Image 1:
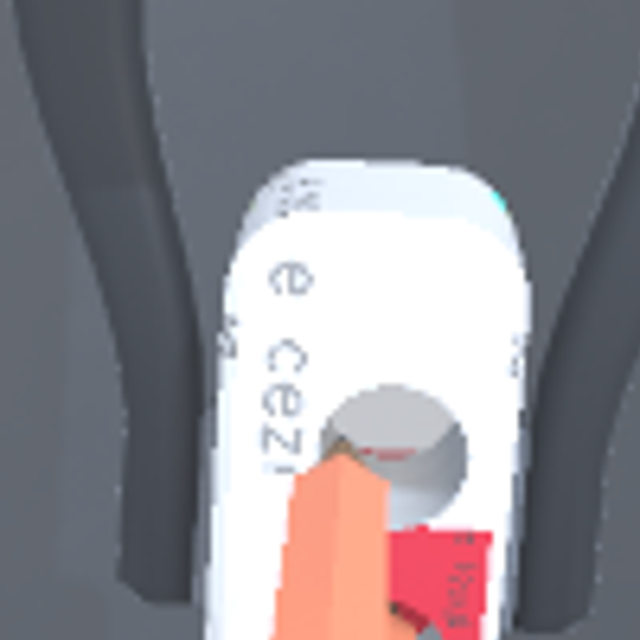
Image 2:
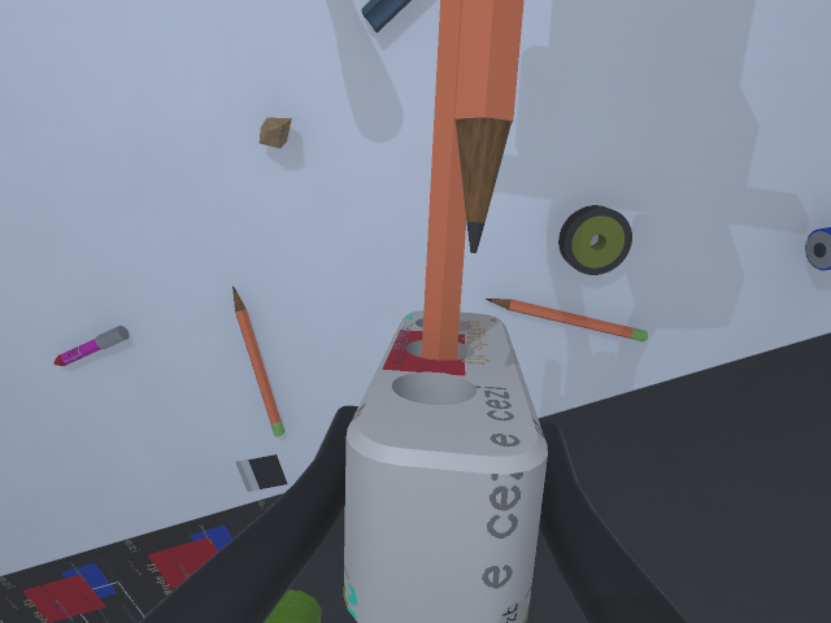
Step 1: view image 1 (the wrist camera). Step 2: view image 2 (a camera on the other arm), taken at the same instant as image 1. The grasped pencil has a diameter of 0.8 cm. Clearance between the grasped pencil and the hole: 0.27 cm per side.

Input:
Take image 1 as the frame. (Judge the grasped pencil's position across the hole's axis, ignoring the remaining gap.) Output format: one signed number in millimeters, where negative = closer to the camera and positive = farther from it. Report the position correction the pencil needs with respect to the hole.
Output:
8
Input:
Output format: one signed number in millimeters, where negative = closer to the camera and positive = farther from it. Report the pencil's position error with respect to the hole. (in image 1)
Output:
-8
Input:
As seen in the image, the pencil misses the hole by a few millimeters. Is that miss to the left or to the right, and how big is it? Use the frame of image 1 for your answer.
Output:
To the left, 4 mm
